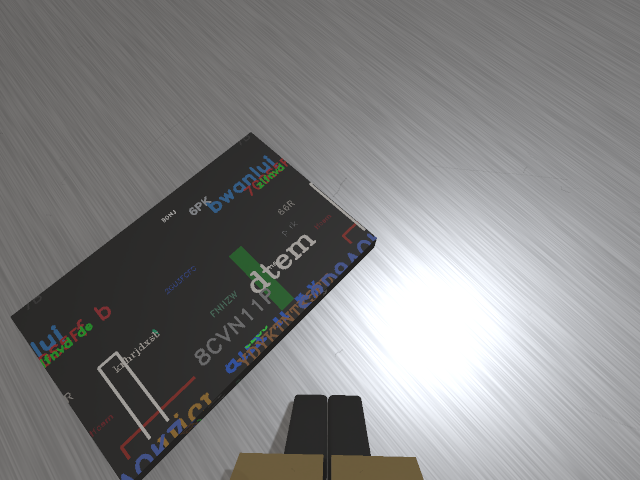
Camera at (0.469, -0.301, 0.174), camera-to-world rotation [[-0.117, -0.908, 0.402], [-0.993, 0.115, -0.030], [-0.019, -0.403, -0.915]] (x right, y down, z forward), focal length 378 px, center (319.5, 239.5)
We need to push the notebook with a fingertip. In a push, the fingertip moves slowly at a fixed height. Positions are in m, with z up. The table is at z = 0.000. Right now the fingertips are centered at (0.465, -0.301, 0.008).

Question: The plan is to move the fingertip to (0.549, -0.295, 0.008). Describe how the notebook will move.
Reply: It slides, and turns counterclockwise by about 30° (seen from above).

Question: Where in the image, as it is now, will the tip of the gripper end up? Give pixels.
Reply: (294, 230)

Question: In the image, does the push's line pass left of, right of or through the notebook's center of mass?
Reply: Right of it

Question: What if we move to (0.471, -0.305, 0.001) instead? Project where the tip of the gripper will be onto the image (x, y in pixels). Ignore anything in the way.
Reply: (337, 398)

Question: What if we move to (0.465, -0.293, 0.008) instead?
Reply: (309, 420)

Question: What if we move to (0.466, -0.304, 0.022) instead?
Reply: (335, 414)

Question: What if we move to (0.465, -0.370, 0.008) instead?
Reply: (497, 395)

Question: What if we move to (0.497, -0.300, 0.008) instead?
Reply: (317, 335)
